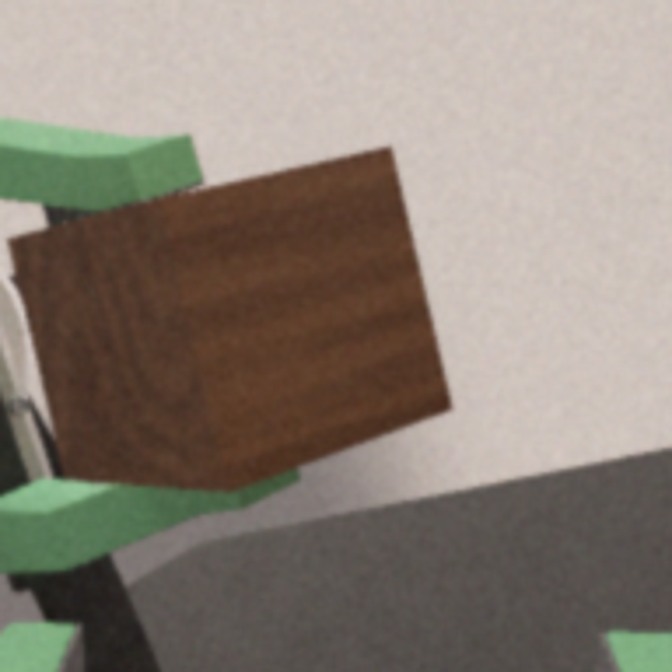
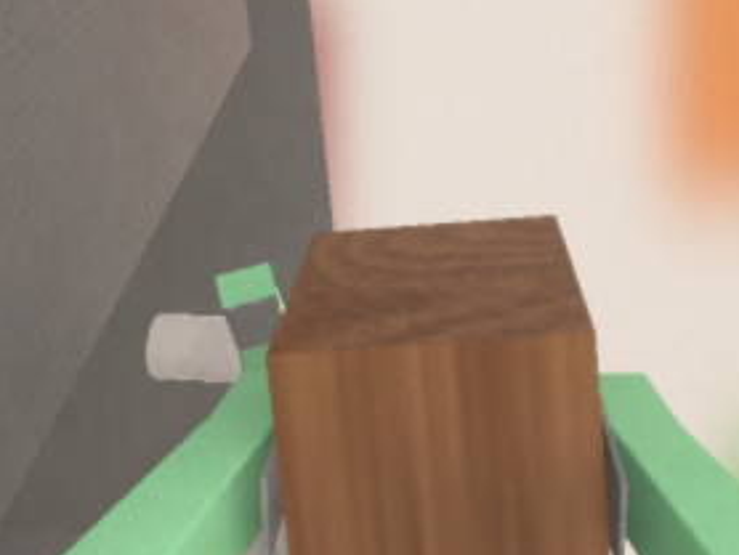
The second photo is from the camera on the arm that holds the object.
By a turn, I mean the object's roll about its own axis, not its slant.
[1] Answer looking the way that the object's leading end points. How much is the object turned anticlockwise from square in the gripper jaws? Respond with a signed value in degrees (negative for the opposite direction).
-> 5
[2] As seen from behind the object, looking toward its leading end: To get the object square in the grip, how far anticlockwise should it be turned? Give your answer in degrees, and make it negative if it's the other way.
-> -5
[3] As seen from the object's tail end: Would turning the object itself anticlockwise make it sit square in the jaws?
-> No
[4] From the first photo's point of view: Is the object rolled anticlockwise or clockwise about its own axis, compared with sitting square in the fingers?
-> Clockwise
